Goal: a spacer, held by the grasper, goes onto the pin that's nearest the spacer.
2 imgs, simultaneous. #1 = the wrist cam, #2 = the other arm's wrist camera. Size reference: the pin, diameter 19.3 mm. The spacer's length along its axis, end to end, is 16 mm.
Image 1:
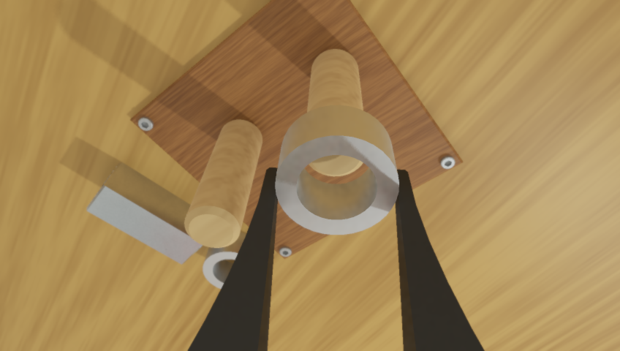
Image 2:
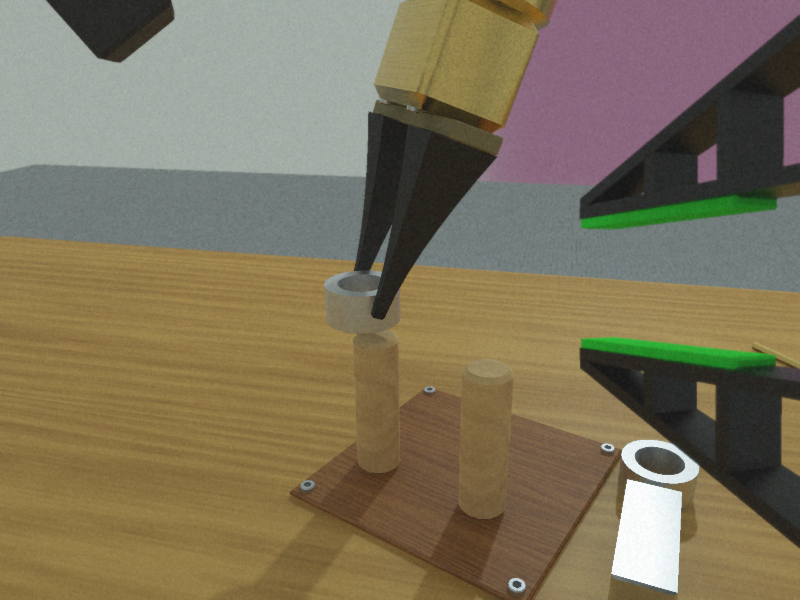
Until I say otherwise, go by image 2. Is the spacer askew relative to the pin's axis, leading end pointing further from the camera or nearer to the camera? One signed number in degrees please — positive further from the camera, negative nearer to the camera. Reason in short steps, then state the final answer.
If it were straight, the spacer would be seen about 67° from end-on
It's seen about 67° from end-on
Its rear end leans 67 - 67 = 0°
Answer: 0
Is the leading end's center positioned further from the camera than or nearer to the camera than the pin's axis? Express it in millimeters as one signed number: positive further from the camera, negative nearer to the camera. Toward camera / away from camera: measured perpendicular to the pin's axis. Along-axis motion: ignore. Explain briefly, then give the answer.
Image 2: leading end at (363, 318), pin at (375, 335)
Image 1: leading end at (336, 154), pin at (335, 153)
Let g be the gap along the axis, d the offset away from image 2's camera, and s the offset to the right in image 2
s ≈ -4.8 mm
In image 2 it looks 7.0 mm out along the axis: 0.91 g + 0.42 d = 7.0
In image 1 it looks 0.3 mm across the axis (right is positive): 0.96 d - 0.28 s = 0.3
Solving: g = 8.2 mm, d = -1.1 mm
Answer: -1.1
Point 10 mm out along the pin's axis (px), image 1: (335, 173)
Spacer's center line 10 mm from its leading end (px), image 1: (336, 175)
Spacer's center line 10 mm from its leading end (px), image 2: (362, 296)
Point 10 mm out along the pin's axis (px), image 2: (375, 313)
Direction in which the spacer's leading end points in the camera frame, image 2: [0.01, 0.93, 0.37]
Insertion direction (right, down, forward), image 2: [0.01, 0.93, 0.37]
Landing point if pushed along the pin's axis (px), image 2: (364, 336)
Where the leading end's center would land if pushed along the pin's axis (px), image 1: (336, 139)
